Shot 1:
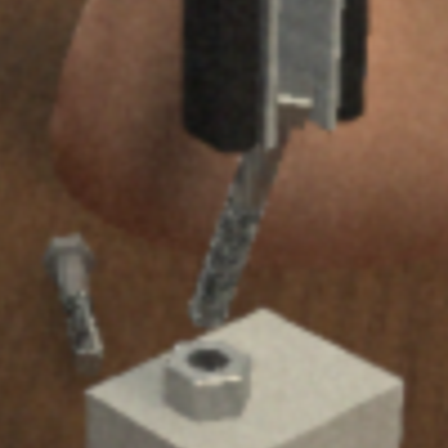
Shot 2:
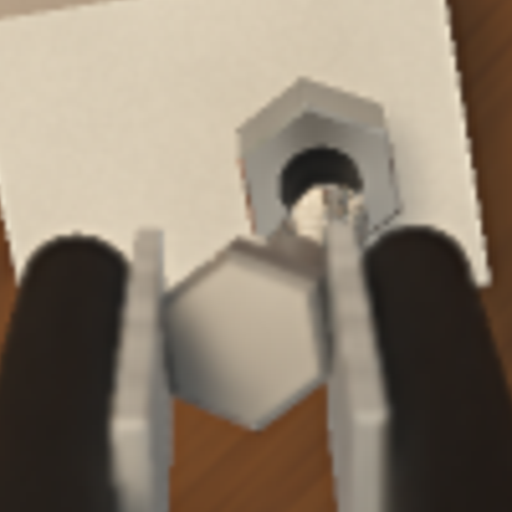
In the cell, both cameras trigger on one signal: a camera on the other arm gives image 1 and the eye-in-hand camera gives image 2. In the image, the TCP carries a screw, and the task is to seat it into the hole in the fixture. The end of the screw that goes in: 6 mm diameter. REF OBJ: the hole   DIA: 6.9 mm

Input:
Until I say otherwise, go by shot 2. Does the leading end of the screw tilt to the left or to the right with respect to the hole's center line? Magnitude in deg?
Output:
Right, 8°
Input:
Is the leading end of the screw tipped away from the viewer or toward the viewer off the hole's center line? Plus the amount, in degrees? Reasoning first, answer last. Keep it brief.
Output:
Leading end at (333, 221)
30 mm back along its center line: (276, 296)
If it were straight, that would be at (358, 392)
The difference has a component of 98.7 px toward the viewer
At about 14.22 px/mm, that's 98.7 / 14.22 = 6.9 mm
Its tail end leans asin(6.9 / 30) = 13° that way, so its leading end points away from the viewer
Answer: Away, 13°
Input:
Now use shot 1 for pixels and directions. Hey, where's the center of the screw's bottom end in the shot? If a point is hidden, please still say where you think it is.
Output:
(205, 318)
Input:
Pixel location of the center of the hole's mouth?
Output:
(208, 359)
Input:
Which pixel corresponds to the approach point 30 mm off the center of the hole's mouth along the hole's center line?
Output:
(210, 190)
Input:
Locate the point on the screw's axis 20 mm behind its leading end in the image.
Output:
(241, 213)
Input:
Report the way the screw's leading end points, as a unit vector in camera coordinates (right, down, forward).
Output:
[-0.19, 0.84, 0.51]
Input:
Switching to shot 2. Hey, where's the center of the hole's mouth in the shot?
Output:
(320, 186)
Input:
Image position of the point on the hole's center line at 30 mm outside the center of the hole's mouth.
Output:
(341, 340)
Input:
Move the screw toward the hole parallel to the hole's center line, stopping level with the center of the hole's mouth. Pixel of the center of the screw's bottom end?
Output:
(327, 186)
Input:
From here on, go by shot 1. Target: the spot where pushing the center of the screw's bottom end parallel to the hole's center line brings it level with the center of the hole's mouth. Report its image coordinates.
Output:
(204, 360)
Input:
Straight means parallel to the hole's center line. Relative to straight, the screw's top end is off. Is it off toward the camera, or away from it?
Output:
toward
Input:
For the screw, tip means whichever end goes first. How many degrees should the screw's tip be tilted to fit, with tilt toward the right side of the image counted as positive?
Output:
15°
